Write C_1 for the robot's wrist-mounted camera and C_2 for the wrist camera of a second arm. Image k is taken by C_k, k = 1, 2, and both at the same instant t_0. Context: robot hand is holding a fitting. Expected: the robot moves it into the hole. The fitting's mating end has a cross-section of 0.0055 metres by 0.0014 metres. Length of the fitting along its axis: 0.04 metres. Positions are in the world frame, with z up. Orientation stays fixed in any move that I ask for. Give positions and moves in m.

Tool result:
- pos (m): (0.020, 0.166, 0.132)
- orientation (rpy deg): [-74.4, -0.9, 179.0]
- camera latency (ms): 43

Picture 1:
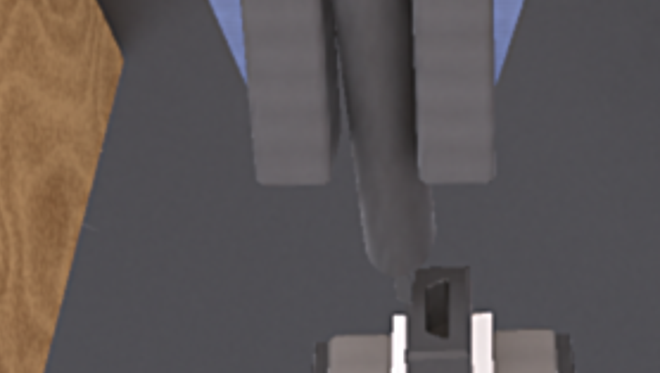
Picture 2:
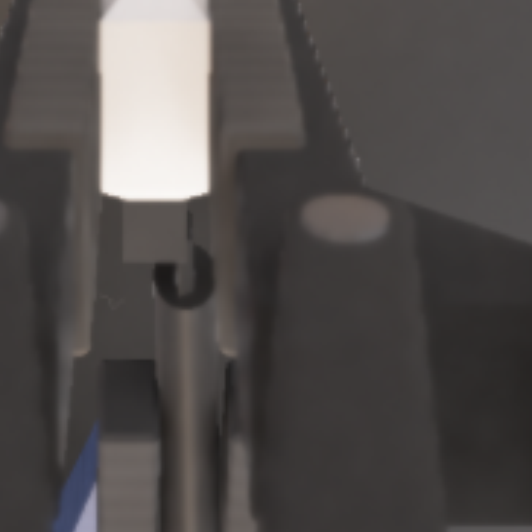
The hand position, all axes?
(0.020, 0.166, 0.132)
